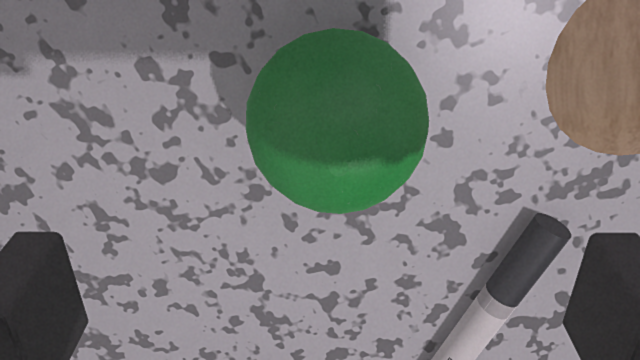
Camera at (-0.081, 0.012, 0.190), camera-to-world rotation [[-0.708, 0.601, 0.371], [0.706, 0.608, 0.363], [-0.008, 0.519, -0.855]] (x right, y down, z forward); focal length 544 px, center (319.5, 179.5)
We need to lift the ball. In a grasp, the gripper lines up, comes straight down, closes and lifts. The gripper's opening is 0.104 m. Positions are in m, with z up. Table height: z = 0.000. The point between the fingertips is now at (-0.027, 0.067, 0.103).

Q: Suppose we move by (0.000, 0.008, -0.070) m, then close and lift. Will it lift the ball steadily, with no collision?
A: Yes

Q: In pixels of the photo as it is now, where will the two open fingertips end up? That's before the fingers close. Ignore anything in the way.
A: (181, 147) and (503, 147)

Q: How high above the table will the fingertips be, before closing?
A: 0.034 m
